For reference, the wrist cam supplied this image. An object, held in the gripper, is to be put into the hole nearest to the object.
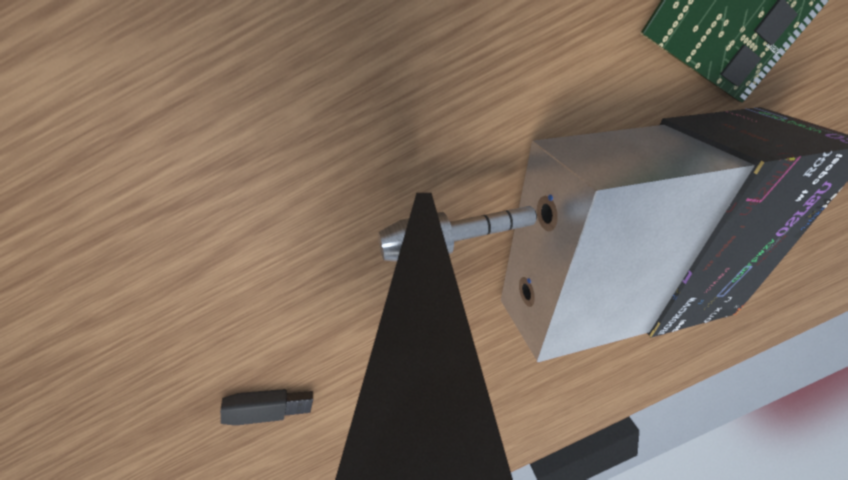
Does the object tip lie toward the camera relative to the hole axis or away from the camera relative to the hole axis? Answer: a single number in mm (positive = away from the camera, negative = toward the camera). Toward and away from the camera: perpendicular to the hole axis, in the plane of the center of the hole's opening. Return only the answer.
-1.6
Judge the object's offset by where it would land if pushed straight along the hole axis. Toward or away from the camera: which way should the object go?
Away from the camera
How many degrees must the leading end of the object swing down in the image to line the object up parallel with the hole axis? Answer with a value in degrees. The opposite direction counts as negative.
2
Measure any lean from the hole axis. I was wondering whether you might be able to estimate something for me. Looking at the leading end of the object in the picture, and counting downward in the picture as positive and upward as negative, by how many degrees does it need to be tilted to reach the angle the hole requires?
+2°
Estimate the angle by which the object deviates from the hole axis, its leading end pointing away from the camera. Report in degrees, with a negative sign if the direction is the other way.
1
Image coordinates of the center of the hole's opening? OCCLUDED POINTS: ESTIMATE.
[546, 213]
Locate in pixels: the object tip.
[533, 214]
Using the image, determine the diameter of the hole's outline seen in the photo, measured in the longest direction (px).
21 px
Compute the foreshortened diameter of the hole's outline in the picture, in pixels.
12 px
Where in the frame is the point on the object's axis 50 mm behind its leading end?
[381, 246]
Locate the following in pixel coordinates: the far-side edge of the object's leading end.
[529, 215]
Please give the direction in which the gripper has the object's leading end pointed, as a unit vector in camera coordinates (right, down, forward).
[0.95, -0.20, 0.23]
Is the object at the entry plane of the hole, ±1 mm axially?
No
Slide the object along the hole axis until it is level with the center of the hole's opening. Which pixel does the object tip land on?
[549, 212]
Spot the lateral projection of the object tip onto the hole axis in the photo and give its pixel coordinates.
[530, 216]
